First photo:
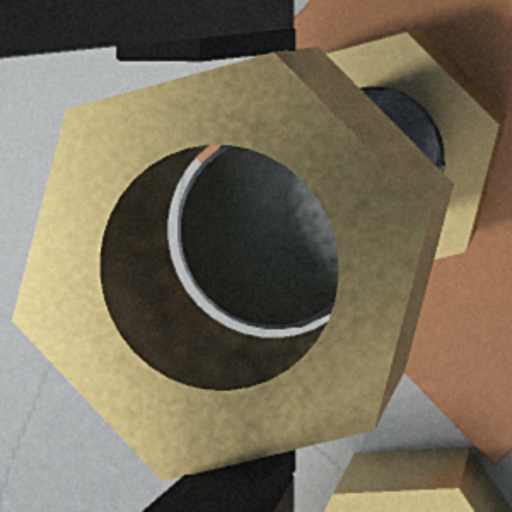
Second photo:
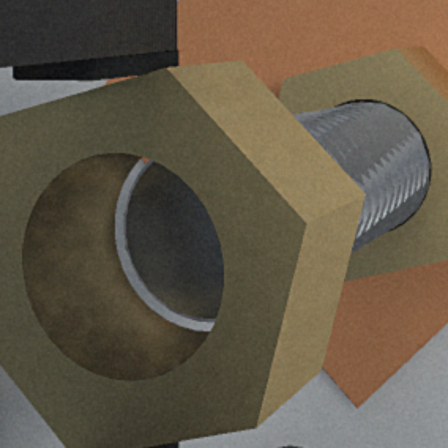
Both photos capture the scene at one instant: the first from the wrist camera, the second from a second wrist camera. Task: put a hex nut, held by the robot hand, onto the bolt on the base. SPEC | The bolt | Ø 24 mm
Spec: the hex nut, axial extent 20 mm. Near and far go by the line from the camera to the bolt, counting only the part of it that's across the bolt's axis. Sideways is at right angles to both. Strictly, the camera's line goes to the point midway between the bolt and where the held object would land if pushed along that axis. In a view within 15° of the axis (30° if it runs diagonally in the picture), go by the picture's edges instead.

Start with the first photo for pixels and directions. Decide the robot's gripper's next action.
It's lined up and straight, so guide it straight on.
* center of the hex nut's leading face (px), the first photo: (270, 231)
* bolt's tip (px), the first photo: (271, 231)
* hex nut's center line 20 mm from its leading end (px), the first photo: (219, 266)
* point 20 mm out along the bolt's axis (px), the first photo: (219, 268)
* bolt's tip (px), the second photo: (203, 231)
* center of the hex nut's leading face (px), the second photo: (201, 232)
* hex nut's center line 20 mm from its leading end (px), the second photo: (121, 265)
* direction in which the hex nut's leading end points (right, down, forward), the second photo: [0.33, -0.01, 0.95]
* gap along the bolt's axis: 0.3 mm
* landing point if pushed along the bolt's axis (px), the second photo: (203, 232)
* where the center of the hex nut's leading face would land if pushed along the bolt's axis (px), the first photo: (271, 230)
